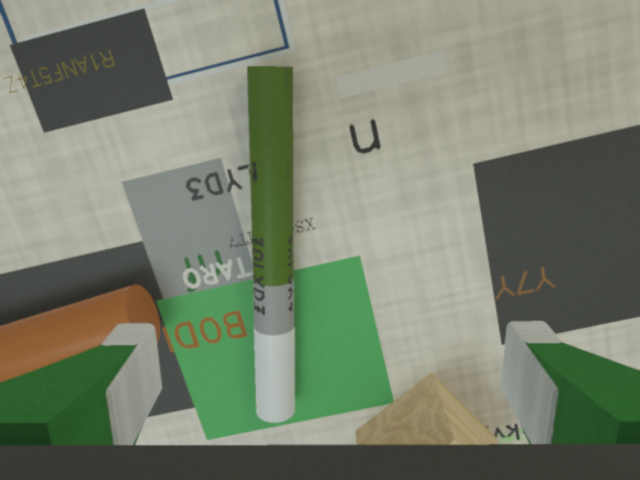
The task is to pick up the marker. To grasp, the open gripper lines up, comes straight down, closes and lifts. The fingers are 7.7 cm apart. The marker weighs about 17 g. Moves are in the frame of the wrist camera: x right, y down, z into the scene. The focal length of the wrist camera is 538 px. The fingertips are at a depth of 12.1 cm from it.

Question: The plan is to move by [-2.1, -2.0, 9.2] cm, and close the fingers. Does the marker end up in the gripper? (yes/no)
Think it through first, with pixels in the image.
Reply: Open fingertips: [176, 257] and [371, 255]
Their height above the table: 0.5 cm
Way in: clear.
The fingers overlap it by 1.1 cm from their tips.
Width at the pads: 1.5 cm
Once gripped, the pads press on it head-on.
Weight: about 17 g
Center of mass: [273, 256], 0.1 cm horizontally from the middle of where it's gripped
The pads can hold that.
Answer: yes

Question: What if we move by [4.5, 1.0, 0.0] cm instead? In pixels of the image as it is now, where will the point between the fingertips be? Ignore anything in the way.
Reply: [530, 400]

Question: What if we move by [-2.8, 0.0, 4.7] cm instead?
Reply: [237, 323]
